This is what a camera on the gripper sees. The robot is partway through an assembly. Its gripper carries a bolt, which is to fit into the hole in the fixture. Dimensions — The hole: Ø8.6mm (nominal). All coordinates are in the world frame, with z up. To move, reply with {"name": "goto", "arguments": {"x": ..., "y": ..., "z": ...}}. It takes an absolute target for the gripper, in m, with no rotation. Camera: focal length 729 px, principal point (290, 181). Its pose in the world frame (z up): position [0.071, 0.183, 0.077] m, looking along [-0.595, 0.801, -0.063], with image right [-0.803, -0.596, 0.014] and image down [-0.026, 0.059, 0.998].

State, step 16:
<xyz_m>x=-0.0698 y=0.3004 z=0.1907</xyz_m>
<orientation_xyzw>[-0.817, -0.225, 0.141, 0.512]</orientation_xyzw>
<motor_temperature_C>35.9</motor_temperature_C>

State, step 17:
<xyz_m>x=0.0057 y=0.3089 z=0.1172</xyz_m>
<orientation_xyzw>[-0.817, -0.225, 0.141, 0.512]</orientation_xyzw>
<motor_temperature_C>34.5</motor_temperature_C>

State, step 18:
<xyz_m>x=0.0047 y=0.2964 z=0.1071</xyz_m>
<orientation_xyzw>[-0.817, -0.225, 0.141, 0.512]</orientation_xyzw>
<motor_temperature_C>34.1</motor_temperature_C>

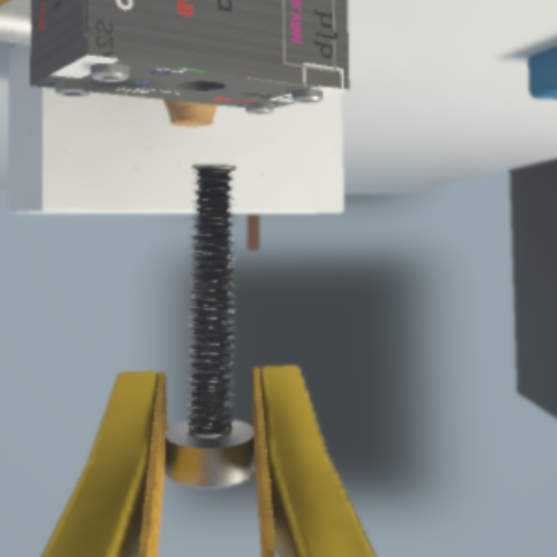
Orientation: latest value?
[-0.817, -0.225, 0.141, 0.512]

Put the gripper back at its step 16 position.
{"name": "goto", "arguments": {"x": -0.0698, "y": 0.3004, "z": 0.1907}}
